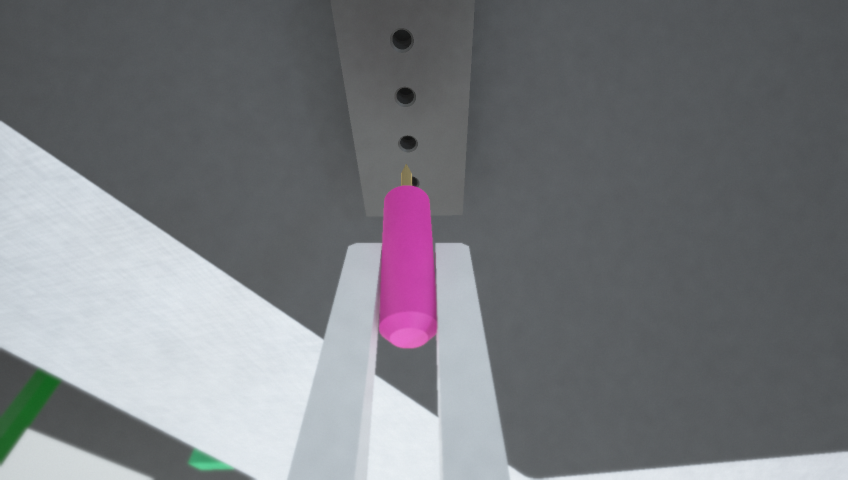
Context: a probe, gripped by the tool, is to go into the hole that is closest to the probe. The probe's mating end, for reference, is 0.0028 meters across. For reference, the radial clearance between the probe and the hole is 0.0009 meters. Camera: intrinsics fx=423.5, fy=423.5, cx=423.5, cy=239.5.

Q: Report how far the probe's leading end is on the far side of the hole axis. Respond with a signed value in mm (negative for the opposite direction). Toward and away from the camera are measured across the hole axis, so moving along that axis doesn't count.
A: -1.3

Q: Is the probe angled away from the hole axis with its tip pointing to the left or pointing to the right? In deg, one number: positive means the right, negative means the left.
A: -2

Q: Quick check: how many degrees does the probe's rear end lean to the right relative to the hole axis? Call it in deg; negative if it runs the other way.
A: 2

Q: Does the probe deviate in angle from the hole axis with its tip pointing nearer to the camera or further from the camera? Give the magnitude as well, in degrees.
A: 0 deg

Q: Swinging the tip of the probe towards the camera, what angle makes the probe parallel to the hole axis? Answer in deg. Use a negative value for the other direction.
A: 0

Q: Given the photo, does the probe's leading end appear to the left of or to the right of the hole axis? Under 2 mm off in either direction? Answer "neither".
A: neither
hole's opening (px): (407,143)
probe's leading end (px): (406,164)
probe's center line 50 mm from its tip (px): (408,330)
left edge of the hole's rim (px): (399,143)
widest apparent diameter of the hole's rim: 16 px
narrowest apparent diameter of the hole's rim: 14 px
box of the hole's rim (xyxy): [399, 137, 415, 150]
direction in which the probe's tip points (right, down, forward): [-0.04, -0.72, 0.69]
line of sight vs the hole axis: 33 deg
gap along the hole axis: 11.6 mm
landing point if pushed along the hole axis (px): (407,140)
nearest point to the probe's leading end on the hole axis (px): (406,168)
